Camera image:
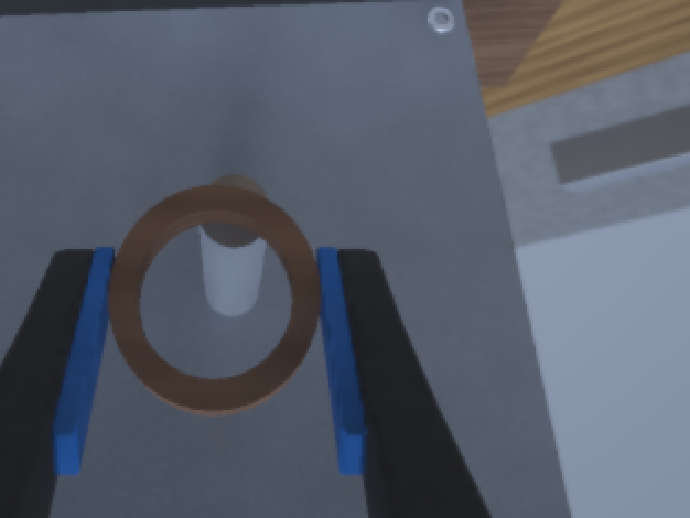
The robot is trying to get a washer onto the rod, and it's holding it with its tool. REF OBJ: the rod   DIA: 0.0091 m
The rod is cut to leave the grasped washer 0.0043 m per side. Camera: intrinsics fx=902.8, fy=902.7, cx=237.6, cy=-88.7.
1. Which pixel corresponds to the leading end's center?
(215, 300)

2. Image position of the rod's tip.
(234, 210)

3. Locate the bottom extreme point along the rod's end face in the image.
(234, 247)

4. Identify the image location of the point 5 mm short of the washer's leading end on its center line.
(214, 291)

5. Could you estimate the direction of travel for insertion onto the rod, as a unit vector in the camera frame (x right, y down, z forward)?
[-0.01, 0.55, 0.83]

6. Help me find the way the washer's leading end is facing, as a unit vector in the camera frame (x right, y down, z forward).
[0.00, 0.56, 0.83]

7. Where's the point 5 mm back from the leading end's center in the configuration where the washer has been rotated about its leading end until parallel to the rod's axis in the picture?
(215, 291)

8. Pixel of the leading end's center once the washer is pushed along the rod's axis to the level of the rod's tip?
(216, 303)

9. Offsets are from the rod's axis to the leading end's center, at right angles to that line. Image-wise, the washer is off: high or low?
Low

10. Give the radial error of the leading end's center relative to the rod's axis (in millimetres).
11.1 mm
